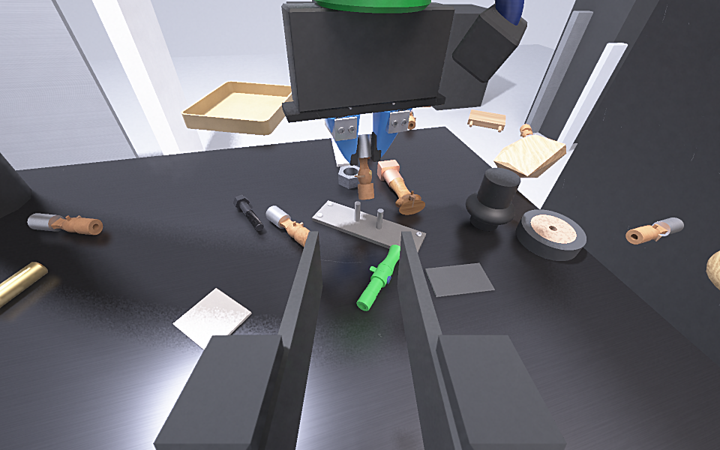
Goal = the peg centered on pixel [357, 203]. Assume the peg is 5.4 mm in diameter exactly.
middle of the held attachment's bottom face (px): (366, 198)
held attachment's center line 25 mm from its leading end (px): (364, 170)
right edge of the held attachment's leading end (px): (374, 197)
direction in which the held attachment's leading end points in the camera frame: [0.08, 0.97, 0.23]
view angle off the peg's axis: 52°
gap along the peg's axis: 4 mm
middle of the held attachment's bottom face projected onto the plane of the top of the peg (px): (366, 201)
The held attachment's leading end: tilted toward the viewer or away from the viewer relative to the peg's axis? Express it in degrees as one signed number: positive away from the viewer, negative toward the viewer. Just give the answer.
-29
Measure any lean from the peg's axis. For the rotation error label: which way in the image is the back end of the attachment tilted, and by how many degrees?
Left, 7°
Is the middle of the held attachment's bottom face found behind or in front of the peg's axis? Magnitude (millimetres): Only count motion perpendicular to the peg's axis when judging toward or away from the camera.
behind, 3 mm
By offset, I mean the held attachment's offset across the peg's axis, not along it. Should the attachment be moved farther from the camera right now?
No
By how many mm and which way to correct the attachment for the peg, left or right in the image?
8 mm left
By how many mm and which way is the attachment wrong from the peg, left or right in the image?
8 mm right
